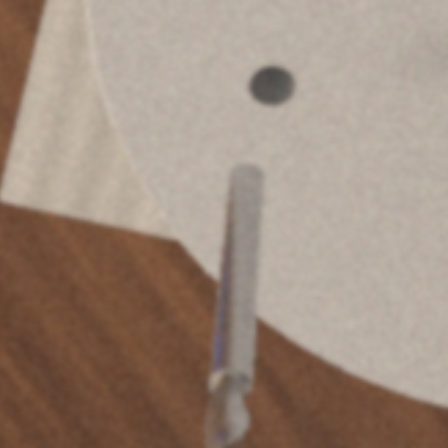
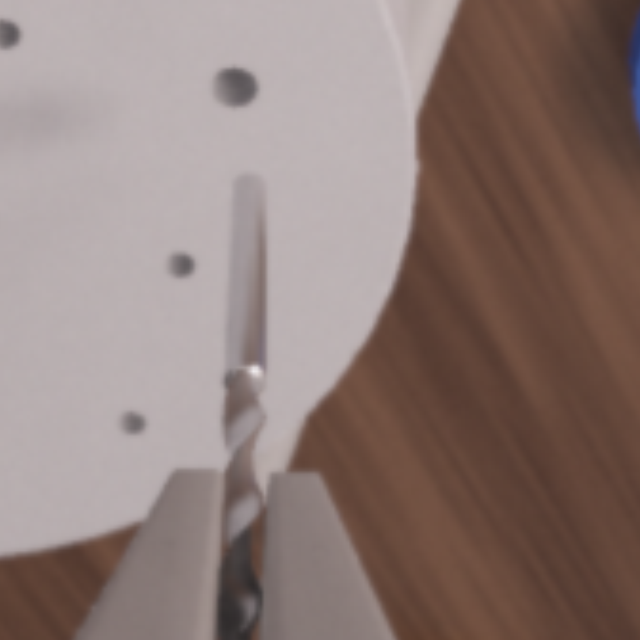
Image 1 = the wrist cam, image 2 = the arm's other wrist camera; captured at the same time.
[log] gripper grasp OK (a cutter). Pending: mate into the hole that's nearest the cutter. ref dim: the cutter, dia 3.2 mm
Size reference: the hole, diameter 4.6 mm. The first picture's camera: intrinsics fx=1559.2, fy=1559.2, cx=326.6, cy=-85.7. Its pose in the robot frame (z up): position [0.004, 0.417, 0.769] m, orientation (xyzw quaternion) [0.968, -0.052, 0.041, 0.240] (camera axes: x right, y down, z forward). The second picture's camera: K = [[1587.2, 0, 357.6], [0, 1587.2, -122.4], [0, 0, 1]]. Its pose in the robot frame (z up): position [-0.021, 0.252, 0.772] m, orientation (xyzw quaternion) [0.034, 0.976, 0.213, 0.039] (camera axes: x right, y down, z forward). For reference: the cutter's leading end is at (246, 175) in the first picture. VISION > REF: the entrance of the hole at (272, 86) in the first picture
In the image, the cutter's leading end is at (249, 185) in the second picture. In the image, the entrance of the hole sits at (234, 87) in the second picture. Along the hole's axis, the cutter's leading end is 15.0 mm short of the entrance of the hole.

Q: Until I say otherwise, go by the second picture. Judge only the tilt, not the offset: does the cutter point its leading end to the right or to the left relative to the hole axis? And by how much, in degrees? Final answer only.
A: 1° left

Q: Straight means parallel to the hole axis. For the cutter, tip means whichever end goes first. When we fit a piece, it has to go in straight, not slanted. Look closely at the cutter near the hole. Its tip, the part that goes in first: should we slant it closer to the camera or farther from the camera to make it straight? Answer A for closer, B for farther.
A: A

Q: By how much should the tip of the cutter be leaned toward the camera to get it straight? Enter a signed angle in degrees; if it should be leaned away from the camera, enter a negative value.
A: 2°
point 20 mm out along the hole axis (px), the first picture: (269, 212)
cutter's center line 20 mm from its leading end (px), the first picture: (234, 338)
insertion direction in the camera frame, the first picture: [-0.02, -0.44, 0.90]
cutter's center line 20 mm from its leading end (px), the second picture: (246, 338)
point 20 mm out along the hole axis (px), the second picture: (222, 219)
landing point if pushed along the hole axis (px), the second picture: (256, 90)
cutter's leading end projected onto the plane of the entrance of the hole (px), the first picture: (250, 83)

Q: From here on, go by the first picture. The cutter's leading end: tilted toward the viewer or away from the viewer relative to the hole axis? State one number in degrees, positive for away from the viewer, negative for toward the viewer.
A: -2

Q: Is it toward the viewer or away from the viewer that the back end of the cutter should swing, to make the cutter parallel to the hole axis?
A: toward
